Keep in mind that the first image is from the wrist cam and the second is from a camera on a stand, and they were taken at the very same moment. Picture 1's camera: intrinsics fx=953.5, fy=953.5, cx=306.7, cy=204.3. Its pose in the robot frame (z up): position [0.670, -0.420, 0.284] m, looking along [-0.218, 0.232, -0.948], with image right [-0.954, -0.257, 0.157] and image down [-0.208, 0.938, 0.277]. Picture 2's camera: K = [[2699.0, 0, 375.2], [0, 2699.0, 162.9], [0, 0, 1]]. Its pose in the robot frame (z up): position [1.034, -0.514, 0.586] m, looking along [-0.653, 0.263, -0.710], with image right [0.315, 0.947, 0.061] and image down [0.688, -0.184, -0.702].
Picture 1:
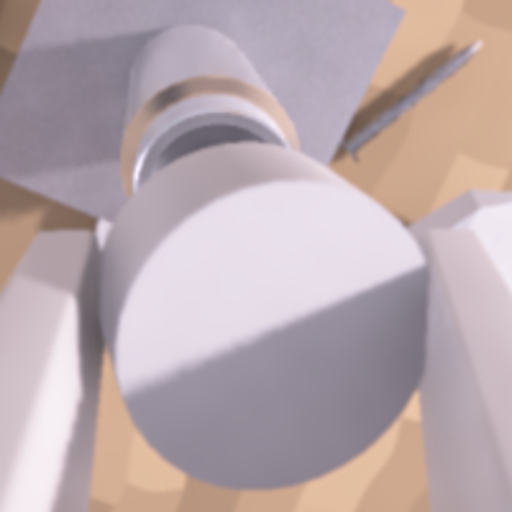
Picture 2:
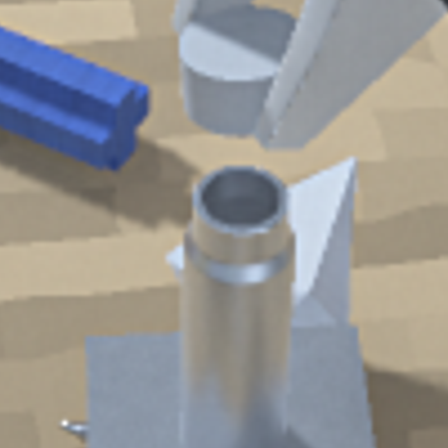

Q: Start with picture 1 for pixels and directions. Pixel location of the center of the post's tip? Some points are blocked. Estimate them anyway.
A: [218, 192]
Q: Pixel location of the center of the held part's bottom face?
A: [239, 280]
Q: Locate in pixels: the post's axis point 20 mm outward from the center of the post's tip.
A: [232, 244]
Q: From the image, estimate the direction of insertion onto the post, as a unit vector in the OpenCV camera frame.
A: [-0.16, -0.28, 0.95]
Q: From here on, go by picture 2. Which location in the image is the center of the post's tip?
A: [241, 198]
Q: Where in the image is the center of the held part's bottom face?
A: [247, 99]
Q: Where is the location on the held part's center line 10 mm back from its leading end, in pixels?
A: [245, 60]
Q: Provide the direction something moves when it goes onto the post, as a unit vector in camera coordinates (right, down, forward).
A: [-0.06, 0.70, 0.71]
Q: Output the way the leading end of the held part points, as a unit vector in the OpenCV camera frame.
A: [0.03, 0.79, 0.61]
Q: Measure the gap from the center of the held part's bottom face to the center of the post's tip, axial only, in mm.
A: 28.9 mm
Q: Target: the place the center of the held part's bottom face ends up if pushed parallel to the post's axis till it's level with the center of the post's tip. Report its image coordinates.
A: [244, 197]
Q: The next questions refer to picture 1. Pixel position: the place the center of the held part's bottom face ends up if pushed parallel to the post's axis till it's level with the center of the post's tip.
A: [218, 197]
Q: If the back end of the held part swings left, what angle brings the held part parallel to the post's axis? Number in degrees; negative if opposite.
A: +9
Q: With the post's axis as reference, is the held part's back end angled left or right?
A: right
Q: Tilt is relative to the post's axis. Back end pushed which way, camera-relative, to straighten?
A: Toward the camera.
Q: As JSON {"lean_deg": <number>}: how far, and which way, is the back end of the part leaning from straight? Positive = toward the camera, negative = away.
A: {"lean_deg": -2}
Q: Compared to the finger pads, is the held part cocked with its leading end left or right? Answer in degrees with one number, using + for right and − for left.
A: -16
